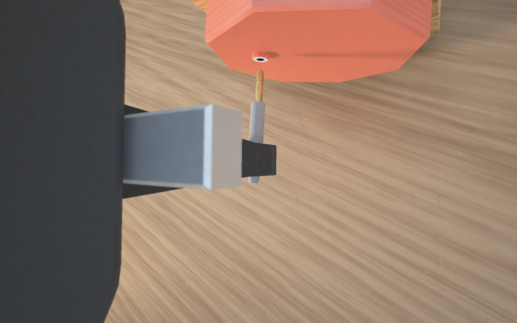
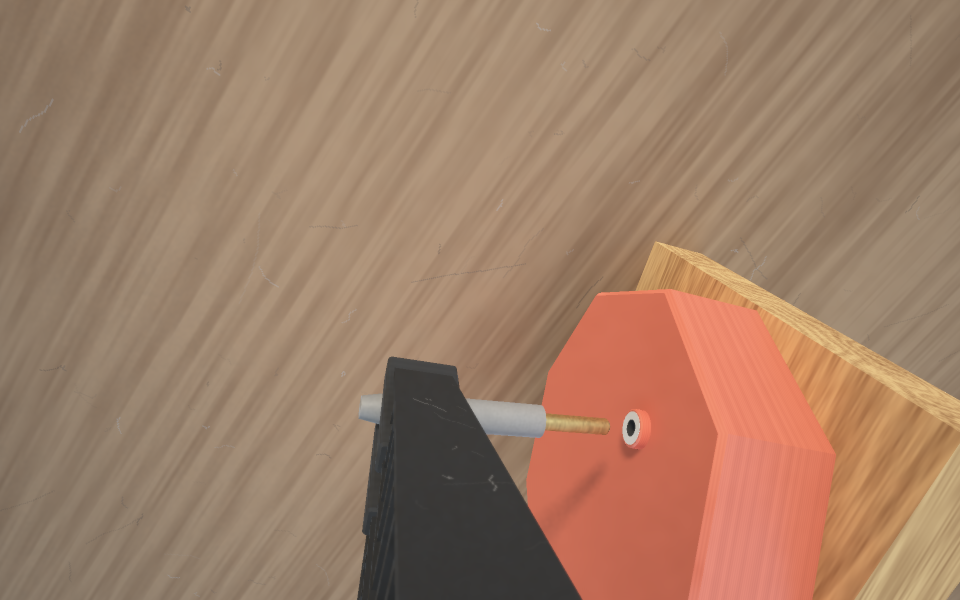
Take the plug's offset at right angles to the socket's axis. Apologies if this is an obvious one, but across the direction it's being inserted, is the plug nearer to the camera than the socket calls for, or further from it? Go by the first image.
nearer
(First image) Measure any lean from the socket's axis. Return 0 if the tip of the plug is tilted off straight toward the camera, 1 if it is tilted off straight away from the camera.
1
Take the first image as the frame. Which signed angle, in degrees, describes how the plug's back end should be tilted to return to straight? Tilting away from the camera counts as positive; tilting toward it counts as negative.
+6°
